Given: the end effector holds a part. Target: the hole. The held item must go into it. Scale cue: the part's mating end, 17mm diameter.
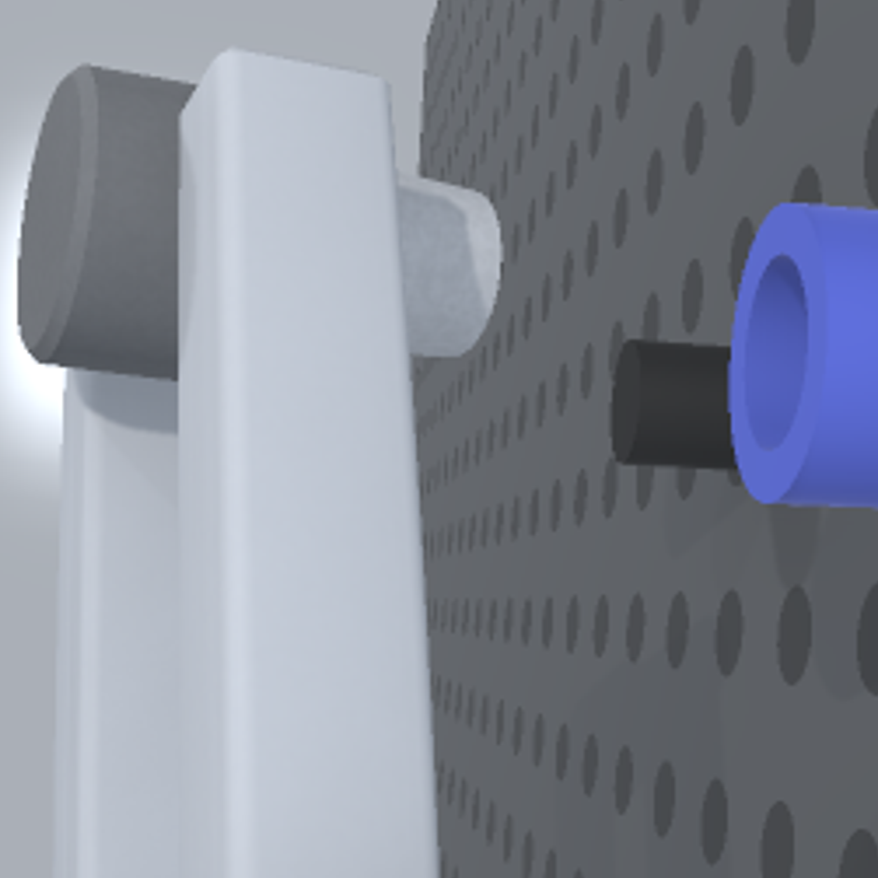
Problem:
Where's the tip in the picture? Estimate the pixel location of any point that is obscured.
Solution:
[461, 273]
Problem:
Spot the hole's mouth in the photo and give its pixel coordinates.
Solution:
[774, 352]
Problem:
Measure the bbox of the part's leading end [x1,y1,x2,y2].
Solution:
[424, 191, 501, 356]
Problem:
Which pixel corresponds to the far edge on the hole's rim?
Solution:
[745, 348]
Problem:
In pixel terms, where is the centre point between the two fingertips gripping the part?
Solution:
[207, 197]
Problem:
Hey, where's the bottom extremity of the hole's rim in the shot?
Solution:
[765, 450]
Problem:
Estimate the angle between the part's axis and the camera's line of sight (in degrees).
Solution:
64°
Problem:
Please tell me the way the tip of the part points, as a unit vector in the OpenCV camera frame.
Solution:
[0.94, 0.15, 0.29]
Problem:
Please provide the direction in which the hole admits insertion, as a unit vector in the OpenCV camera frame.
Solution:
[1.00, 0.08, -0.04]
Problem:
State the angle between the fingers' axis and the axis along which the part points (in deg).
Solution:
90°
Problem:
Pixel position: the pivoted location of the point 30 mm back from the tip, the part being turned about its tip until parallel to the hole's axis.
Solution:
[114, 244]
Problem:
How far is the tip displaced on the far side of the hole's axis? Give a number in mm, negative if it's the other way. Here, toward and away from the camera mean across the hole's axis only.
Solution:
-1.4
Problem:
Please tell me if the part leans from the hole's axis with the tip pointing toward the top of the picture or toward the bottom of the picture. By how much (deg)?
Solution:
Down, 3°
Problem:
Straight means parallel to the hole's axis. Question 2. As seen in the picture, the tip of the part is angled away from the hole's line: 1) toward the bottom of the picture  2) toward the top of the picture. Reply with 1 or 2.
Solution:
1
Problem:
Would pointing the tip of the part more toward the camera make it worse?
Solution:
No
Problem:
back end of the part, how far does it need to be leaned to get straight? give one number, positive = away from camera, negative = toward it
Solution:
+20°
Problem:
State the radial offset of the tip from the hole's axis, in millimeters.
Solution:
5.0 mm
